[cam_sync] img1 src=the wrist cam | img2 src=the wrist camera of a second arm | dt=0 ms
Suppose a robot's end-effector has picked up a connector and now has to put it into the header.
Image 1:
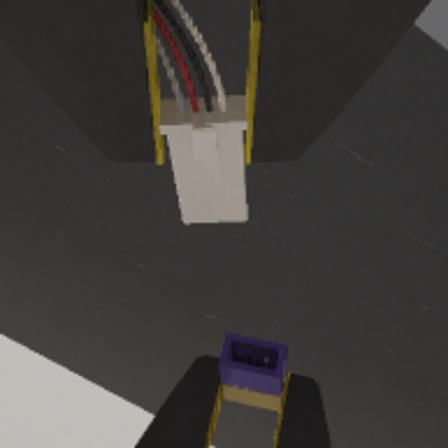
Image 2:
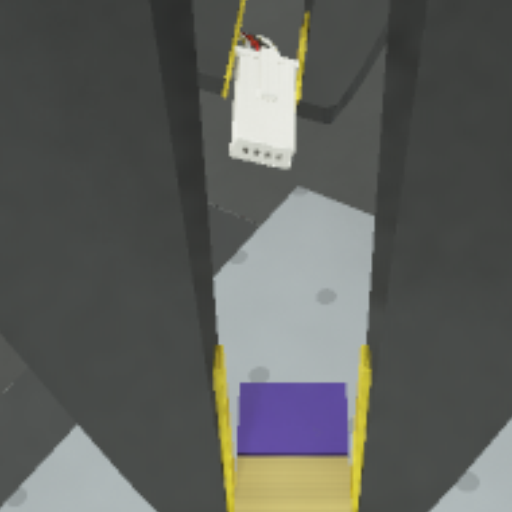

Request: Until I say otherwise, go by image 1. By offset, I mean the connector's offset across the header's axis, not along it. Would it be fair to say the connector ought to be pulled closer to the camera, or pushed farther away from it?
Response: pulled

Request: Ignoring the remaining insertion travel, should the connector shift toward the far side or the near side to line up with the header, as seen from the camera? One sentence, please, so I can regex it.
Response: It should shift toward the near side.

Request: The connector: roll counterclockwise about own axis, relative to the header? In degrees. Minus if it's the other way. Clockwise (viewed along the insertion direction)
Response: 14

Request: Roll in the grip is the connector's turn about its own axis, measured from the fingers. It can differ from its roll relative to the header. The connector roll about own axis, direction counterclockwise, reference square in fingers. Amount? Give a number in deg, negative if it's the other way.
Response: 0

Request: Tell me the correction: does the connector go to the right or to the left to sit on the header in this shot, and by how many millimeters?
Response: To the right, 4.9 millimeters

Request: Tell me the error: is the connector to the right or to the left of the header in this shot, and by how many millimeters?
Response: To the left, 4.9 millimeters

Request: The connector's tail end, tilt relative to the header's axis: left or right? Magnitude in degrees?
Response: 0°

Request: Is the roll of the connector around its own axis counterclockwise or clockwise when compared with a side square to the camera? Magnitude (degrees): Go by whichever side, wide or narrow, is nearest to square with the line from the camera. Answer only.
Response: clockwise, 5°
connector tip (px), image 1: (215, 212)
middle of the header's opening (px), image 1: (253, 354)
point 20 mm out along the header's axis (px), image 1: (251, 318)
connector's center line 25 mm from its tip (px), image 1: (203, 120)
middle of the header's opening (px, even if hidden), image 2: (293, 400)
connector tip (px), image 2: (262, 153)
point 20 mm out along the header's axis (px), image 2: (293, 299)
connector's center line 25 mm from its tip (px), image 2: (265, 72)
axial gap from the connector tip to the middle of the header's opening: 57.6 mm
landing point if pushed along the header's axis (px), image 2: (253, 407)
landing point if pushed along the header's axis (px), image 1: (231, 343)

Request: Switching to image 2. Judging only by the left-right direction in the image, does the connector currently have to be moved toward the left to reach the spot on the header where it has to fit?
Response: No

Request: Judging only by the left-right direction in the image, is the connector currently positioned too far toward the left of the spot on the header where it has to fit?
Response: Yes
